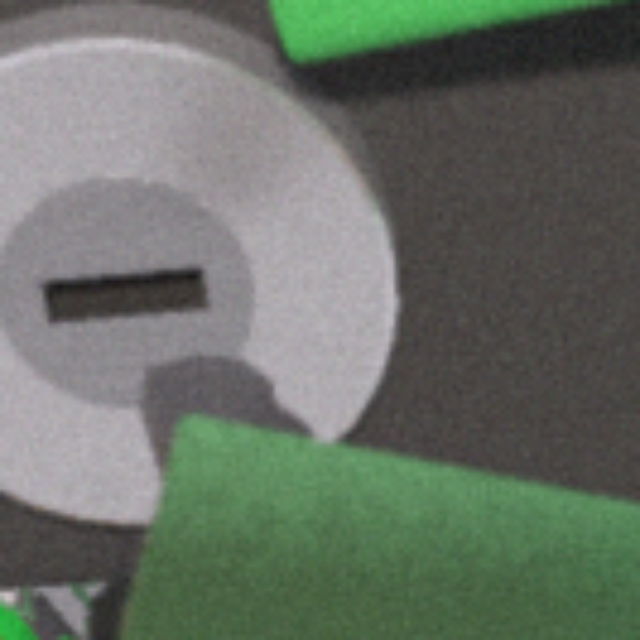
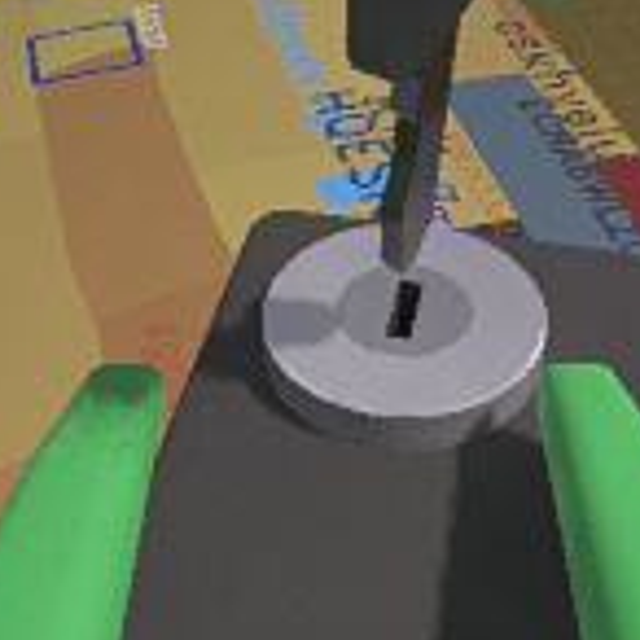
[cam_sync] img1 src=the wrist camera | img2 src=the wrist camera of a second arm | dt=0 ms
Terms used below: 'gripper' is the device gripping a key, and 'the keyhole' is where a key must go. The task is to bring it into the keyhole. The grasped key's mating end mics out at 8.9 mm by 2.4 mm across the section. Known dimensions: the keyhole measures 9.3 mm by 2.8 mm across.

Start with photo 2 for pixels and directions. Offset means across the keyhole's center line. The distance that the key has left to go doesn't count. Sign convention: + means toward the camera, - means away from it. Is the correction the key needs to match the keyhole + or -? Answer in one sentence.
The correction is -.

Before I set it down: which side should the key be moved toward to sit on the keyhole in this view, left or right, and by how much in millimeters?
Right, 1 millimeter

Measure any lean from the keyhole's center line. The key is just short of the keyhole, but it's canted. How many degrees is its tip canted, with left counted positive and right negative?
+3°

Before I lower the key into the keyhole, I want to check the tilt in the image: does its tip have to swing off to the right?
Yes

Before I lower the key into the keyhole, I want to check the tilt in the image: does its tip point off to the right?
No

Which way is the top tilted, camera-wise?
Toward the camera.

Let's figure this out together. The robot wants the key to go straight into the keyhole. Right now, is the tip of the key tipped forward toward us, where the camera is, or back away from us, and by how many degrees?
Back away from us, 11 degrees.

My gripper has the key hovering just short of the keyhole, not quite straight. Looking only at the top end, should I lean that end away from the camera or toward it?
Away from the camera.

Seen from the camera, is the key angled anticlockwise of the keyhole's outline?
No
